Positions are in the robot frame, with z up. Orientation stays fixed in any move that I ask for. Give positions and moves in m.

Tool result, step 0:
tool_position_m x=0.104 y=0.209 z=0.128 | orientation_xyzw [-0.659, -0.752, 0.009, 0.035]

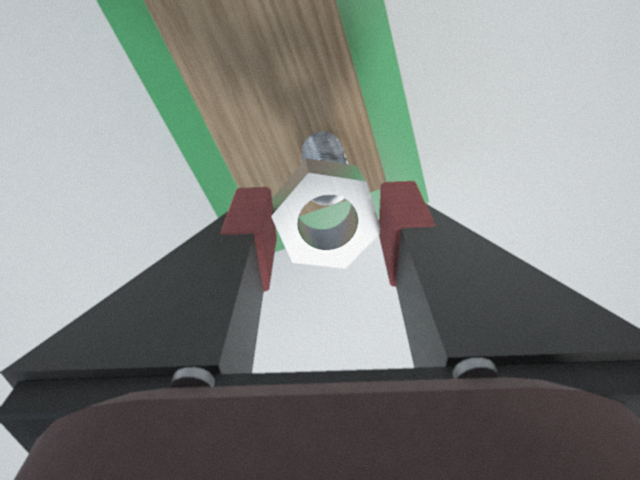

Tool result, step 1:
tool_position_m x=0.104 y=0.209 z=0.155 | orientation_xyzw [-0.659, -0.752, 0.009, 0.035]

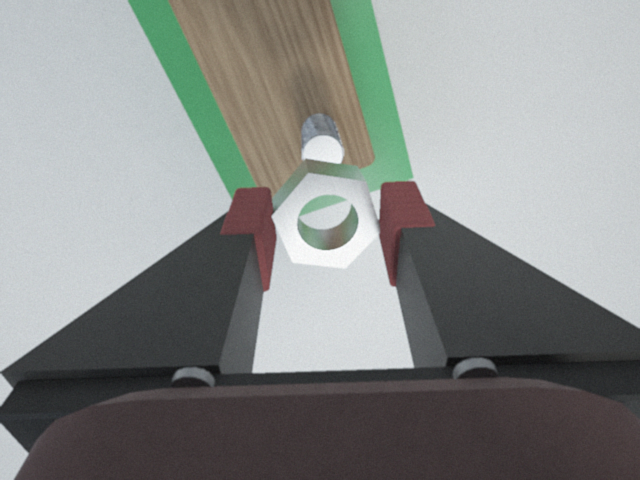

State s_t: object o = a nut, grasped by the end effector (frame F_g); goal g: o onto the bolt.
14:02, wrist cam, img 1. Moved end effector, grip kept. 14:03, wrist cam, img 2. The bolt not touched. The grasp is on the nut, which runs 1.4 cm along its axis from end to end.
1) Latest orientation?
[-0.659, -0.752, 0.009, 0.035]
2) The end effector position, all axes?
x=0.104 y=0.209 z=0.155
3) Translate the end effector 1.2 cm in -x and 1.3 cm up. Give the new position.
x=0.092 y=0.209 z=0.168
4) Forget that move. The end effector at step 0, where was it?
x=0.104 y=0.209 z=0.128
